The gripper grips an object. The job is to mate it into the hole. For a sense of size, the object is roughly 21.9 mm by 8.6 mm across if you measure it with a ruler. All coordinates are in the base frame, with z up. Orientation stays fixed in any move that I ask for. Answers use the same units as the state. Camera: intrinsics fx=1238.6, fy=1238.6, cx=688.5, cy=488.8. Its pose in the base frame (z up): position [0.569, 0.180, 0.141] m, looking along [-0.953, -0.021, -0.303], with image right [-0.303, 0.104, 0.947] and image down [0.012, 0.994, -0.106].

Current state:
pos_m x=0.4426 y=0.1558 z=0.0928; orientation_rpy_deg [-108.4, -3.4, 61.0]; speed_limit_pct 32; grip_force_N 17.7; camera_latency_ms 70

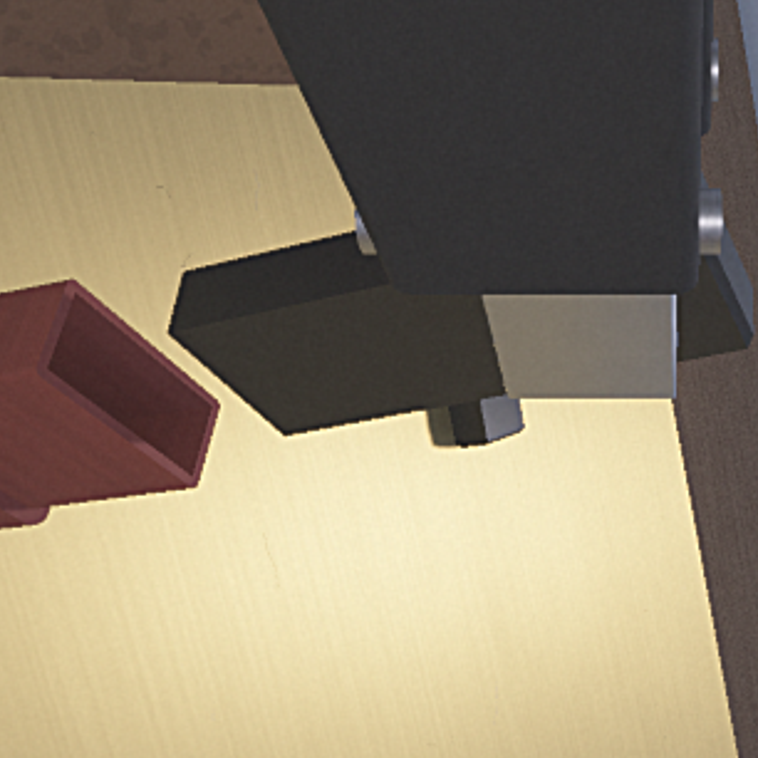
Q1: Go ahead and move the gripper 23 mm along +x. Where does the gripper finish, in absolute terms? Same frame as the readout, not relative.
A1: x=0.4656 y=0.1558 z=0.0928
